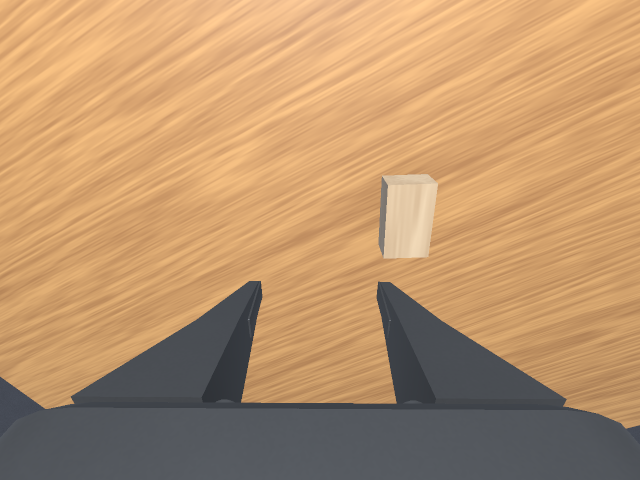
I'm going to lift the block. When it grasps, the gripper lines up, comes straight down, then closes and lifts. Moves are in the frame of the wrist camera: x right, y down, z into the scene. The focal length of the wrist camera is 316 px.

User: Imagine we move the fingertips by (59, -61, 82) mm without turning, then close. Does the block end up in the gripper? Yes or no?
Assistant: Yes

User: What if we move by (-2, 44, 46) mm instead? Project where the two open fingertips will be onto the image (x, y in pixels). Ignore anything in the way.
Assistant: (272, 356) and (357, 356)

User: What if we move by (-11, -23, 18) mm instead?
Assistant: (245, 231) and (346, 232)
